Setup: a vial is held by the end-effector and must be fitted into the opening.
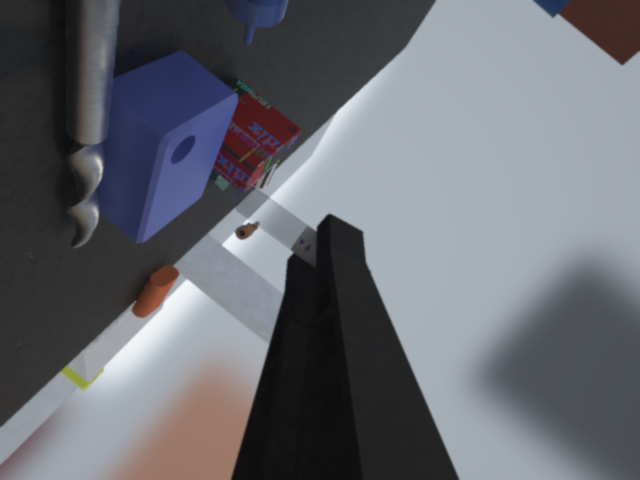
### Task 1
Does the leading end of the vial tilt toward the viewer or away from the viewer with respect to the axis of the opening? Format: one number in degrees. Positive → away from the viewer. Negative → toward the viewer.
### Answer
+2.2
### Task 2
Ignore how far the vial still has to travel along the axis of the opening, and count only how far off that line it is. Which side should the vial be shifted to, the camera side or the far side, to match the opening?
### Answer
The camera side, 2.7 mm.
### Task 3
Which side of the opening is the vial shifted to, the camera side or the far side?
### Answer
The far side, 2.7 mm.
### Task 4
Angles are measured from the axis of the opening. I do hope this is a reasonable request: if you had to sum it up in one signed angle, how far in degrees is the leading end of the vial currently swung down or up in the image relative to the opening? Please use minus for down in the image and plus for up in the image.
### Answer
-3.0°
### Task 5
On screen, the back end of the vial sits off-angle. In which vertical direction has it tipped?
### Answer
Up
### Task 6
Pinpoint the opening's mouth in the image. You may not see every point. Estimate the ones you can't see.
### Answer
(183, 149)
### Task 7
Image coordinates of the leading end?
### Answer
(237, 192)
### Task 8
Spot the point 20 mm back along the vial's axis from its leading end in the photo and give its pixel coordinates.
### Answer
(282, 225)
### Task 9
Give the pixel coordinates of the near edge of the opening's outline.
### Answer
(178, 145)
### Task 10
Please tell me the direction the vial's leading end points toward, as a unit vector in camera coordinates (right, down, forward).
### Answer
[-0.81, -0.58, 0.03]
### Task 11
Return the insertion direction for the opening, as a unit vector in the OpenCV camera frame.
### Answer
[-0.78, -0.63, 0.00]
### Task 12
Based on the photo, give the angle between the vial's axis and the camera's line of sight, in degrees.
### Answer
75.9
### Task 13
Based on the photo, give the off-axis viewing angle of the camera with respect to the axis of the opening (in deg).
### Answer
69.9
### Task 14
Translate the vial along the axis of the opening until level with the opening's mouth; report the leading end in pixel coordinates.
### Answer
(185, 151)
